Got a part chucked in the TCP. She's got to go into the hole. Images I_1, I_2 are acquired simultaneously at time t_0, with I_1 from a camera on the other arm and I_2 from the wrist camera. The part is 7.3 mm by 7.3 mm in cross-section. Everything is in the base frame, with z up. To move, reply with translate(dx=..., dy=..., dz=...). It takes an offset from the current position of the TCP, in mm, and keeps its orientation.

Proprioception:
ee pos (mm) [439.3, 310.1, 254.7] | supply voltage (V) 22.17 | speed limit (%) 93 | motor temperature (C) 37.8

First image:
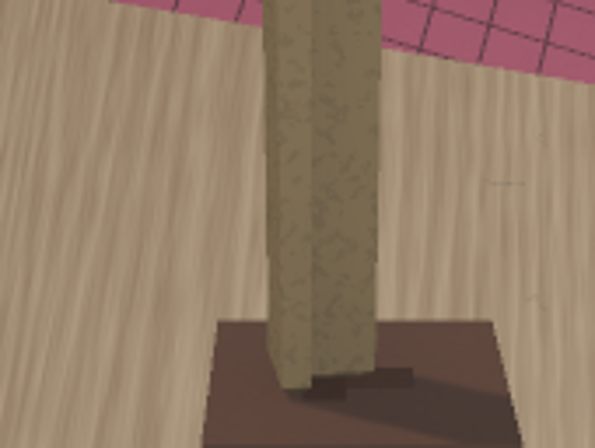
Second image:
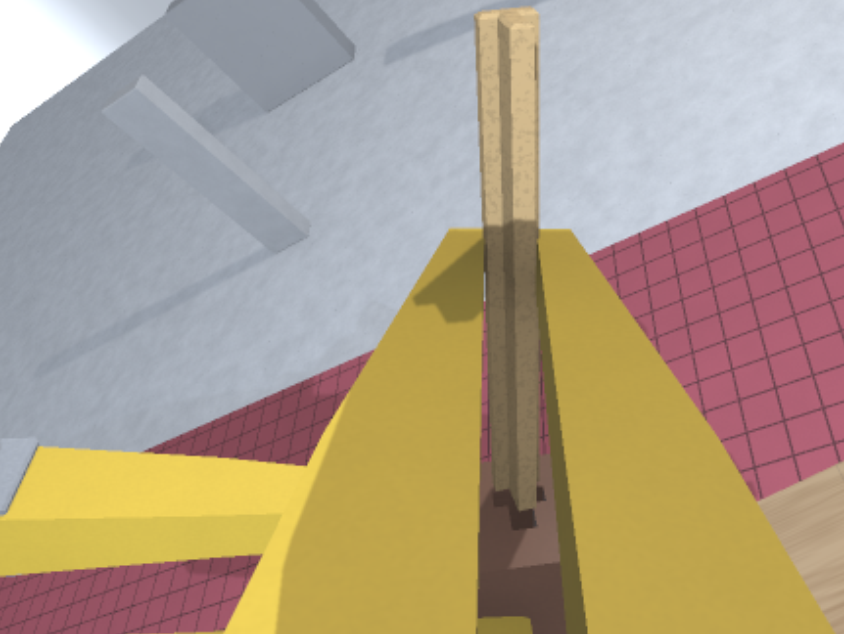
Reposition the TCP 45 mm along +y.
translate(dx=0.0, dy=45.0, dz=0.0)
